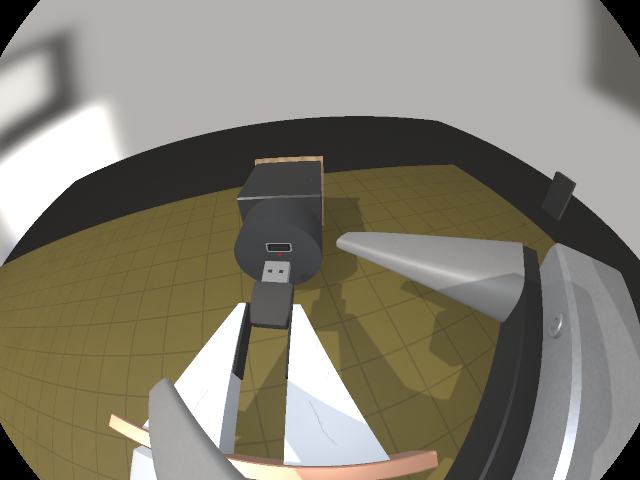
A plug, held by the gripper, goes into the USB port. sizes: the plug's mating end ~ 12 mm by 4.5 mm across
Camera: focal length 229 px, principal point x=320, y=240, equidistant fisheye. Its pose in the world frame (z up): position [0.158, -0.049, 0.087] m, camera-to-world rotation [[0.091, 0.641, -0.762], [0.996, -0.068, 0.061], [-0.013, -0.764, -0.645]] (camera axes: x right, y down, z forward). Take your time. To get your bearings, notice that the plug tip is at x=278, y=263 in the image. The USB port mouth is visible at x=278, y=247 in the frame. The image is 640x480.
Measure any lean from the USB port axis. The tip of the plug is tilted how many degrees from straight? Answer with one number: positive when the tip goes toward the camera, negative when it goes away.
+12°
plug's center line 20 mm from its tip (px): x=272, y=301
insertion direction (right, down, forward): [-0.01, -0.64, 0.76]
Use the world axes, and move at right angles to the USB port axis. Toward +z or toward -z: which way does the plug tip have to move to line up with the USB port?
-z
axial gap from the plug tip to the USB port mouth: 13.9 mm
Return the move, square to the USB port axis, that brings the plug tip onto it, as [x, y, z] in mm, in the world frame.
[-0.1, -1.6, -2.0]
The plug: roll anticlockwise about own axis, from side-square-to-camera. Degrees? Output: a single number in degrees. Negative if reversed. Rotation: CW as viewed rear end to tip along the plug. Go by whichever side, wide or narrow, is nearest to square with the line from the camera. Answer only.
14
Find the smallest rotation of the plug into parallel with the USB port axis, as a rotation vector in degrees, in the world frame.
[-1, -11, 3]
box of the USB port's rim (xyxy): [266, 243, 290, 250]
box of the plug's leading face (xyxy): [265, 260, 290, 266]
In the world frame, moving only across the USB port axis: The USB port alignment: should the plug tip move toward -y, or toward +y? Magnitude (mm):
1.6 mm -y
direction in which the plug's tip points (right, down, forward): [0.04, -0.78, 0.62]
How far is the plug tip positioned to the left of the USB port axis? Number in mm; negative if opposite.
-1.1
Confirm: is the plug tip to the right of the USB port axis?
yes
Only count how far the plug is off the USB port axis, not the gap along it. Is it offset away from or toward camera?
Toward
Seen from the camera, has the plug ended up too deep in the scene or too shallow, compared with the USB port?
Too shallow
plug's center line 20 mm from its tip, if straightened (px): x=272, y=297
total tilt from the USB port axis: 12 deg
